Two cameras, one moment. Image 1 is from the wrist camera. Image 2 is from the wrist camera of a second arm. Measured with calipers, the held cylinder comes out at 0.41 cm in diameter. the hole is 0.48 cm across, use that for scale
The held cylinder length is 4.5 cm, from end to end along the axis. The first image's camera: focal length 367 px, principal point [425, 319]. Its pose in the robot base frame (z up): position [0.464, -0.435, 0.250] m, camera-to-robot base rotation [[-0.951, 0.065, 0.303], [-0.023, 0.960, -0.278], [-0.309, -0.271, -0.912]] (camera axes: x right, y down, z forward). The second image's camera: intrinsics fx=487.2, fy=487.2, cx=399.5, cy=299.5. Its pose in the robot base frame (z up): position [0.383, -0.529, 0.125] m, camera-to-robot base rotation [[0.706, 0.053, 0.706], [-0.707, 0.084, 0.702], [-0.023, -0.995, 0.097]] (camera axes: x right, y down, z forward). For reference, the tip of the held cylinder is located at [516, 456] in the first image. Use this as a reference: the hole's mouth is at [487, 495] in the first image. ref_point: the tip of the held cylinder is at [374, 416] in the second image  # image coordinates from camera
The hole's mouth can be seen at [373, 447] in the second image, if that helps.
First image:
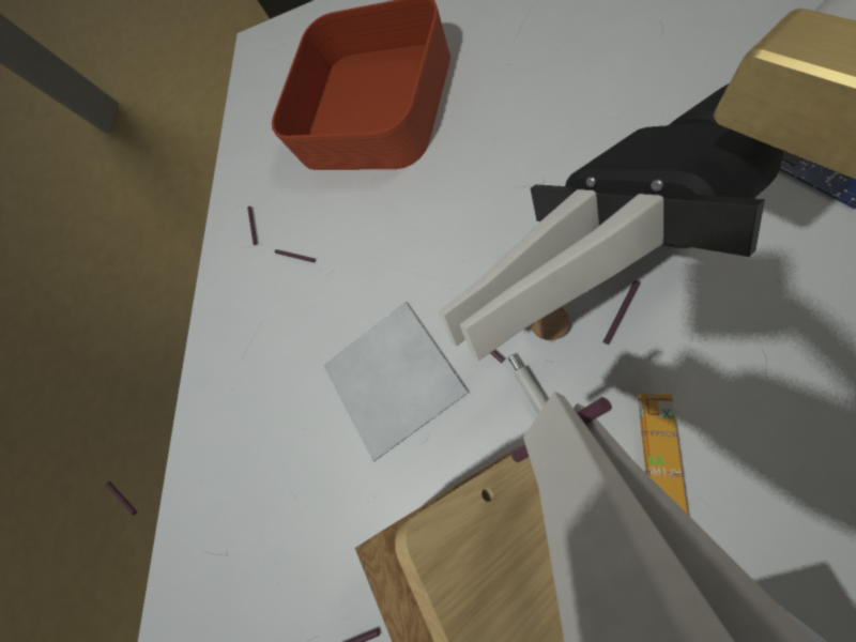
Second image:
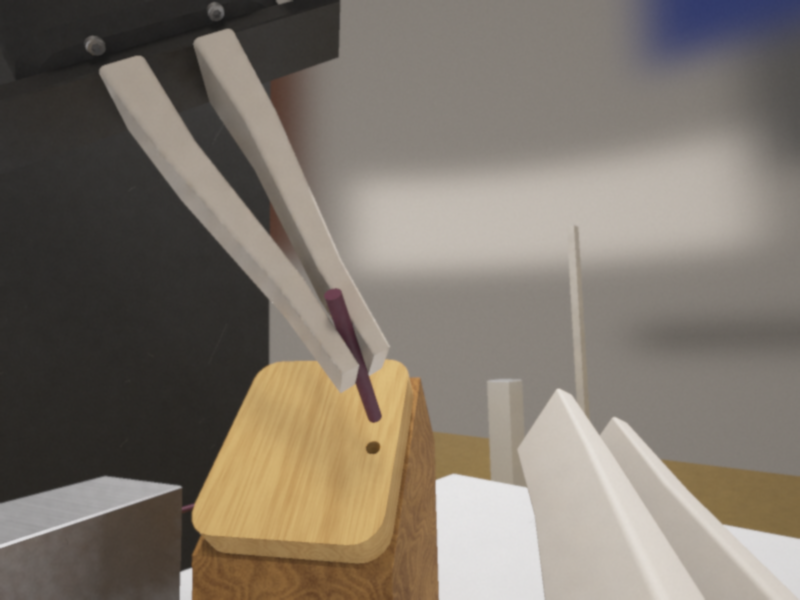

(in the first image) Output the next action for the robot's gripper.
Shift the held cylinder 6.6 mm down in the image and 4.1 mm closer to the camera. Then guide it straight in.
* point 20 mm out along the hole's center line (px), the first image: [515, 480]
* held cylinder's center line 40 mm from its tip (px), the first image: [593, 411]
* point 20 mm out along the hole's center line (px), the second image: [358, 408]
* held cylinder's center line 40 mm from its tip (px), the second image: [338, 310]
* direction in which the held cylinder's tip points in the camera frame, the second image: [0.18, 0.76, 0.62]
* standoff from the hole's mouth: 22.4 mm
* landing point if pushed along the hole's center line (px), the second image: [389, 461]
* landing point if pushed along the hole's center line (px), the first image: [486, 474]
